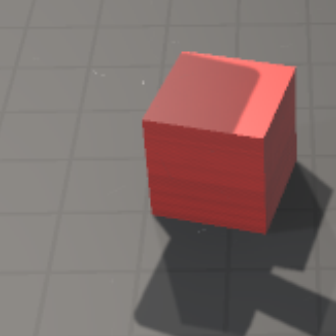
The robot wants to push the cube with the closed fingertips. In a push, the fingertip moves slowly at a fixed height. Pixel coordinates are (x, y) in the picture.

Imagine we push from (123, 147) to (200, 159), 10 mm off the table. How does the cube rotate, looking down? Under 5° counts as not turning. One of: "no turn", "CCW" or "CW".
no turn
